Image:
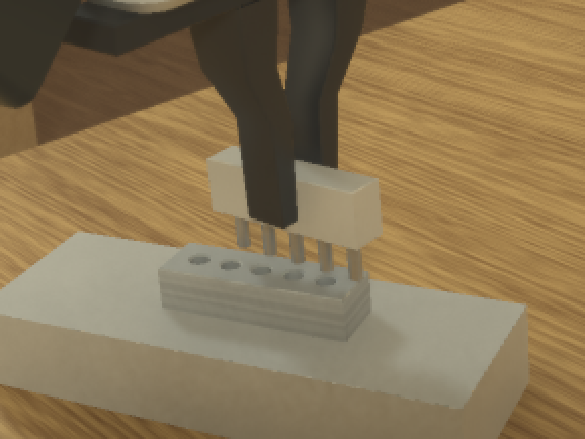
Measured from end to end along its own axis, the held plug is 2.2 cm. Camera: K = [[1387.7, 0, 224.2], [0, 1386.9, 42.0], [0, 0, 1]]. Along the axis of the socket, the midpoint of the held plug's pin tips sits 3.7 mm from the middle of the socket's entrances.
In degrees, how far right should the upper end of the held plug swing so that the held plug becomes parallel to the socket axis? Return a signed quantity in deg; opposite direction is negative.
1
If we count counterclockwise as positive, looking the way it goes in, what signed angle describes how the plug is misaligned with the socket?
-13°
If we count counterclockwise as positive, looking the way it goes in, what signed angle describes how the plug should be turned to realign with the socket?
13°
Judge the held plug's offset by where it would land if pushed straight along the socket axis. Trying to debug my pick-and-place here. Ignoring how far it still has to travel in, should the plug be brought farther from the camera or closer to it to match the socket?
Farther
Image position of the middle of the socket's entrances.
(261, 269)
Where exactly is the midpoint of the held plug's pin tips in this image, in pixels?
(298, 260)
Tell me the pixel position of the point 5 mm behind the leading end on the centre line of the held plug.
(296, 240)
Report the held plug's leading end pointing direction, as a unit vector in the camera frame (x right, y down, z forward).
[0.10, 0.95, 0.29]
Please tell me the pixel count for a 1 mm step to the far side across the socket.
2.1
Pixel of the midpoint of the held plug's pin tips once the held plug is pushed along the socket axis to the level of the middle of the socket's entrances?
(299, 275)
